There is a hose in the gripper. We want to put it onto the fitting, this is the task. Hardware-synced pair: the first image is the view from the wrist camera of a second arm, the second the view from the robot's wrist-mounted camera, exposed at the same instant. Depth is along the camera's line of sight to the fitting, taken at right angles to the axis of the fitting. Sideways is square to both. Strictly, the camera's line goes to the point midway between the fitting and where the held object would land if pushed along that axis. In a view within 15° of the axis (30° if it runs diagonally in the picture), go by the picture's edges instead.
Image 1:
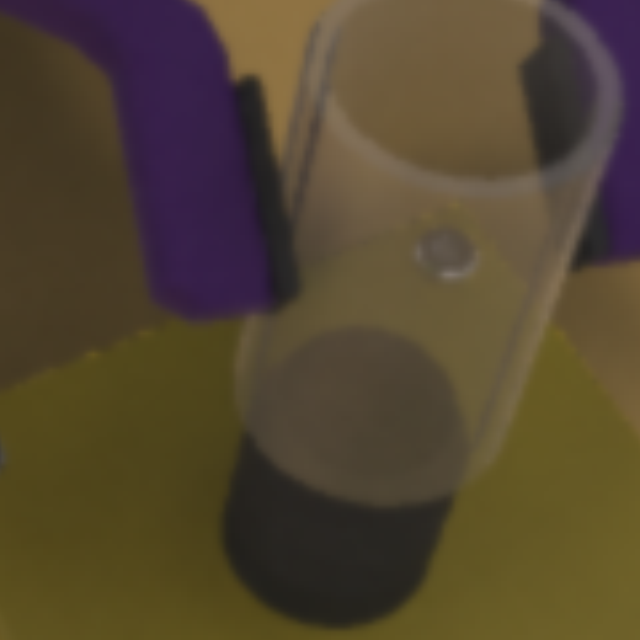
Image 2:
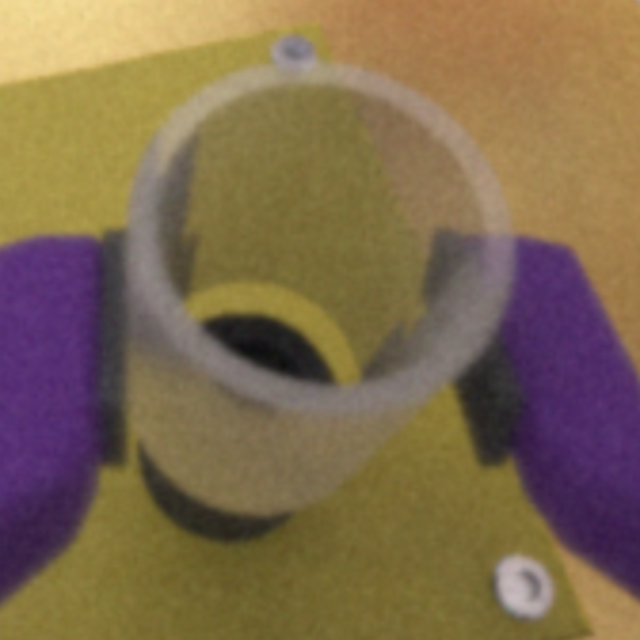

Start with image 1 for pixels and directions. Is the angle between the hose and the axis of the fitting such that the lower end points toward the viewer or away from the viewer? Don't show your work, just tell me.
Toward
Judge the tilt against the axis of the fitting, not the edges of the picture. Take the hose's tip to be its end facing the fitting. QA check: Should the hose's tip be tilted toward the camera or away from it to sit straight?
The tip should be tilted 4° away from the camera.
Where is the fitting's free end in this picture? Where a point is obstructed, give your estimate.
x=368, y=400
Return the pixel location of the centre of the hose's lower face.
x=370, y=394
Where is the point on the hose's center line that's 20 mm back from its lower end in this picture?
x=421, y=221
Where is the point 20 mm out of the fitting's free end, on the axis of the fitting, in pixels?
x=416, y=243
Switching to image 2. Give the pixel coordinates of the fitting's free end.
x=251, y=387
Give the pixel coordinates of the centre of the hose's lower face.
x=252, y=383
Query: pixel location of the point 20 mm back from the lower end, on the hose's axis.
x=284, y=307
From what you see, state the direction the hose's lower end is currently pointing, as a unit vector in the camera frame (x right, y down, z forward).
[0.00, 0.46, 0.89]
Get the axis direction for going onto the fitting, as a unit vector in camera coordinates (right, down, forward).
[-0.03, 0.52, 0.86]
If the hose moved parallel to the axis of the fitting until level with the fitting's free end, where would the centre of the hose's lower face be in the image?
x=251, y=386
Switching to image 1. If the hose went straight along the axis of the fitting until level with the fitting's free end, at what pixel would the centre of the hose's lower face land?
x=368, y=400
